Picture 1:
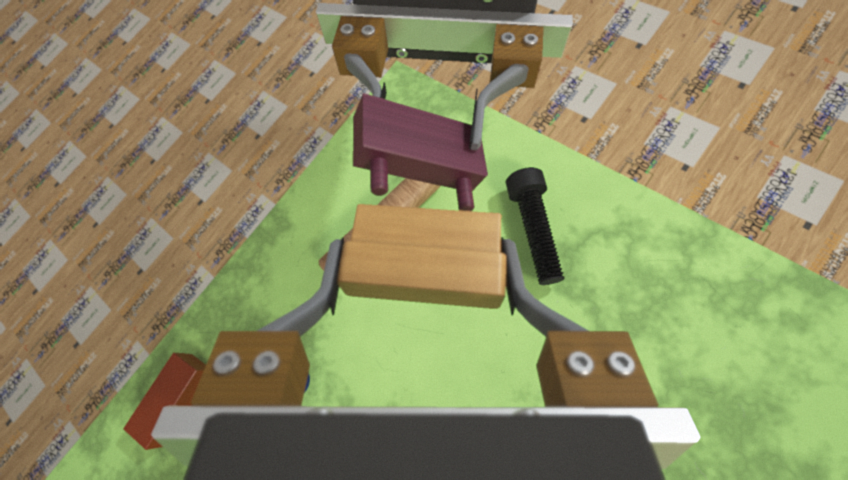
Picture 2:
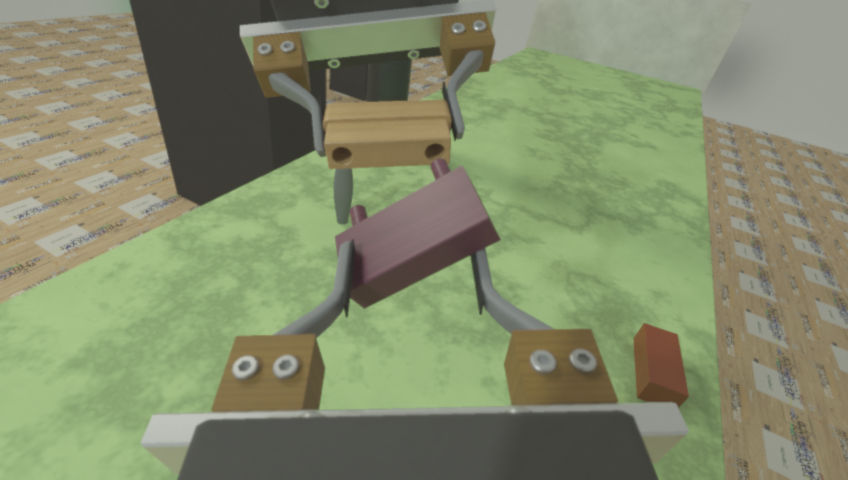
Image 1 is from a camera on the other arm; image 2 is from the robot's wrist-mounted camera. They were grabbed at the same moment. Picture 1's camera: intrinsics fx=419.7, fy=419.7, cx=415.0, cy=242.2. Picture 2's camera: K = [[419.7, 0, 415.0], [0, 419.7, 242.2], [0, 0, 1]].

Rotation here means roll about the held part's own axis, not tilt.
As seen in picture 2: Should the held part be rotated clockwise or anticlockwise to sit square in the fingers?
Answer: clockwise
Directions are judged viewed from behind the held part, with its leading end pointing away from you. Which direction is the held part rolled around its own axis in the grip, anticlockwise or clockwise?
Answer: anticlockwise
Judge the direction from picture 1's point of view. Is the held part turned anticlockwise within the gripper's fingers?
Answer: no
